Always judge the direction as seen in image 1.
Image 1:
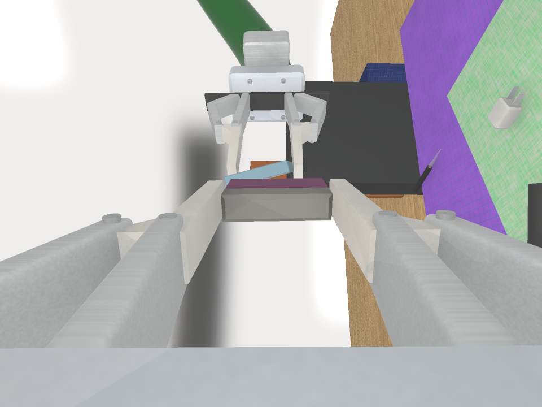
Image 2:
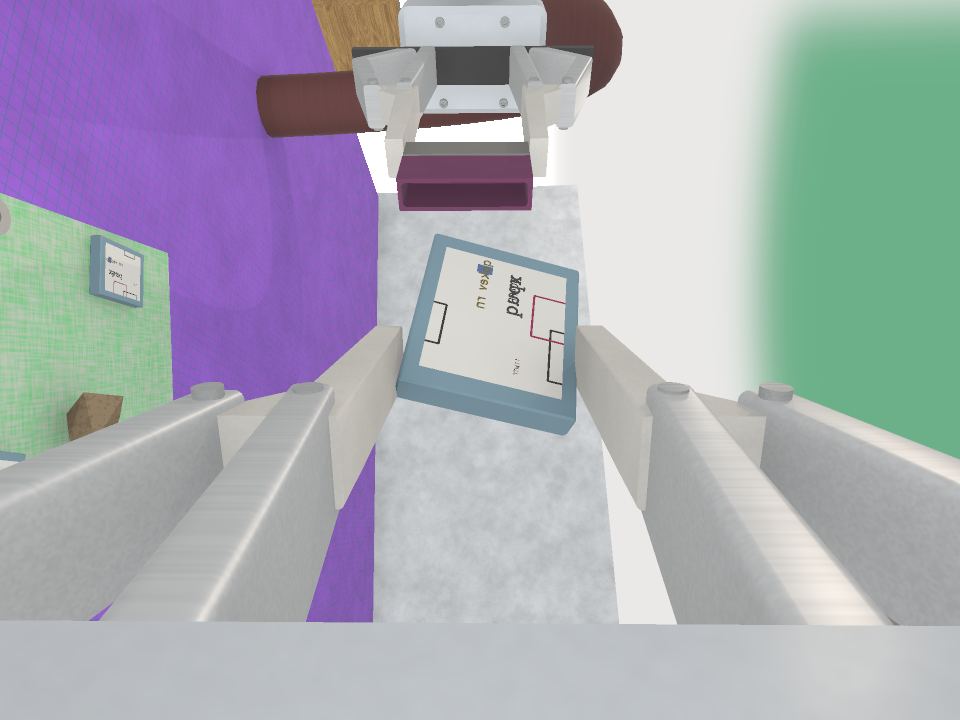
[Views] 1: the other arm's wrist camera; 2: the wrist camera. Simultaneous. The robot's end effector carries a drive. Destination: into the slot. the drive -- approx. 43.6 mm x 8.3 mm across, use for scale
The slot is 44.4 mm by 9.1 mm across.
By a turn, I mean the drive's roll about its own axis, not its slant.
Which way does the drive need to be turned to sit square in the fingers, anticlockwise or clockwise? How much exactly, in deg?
Clockwise, 14.1 deg

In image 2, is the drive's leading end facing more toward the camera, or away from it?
Away

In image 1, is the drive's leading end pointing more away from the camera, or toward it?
Toward
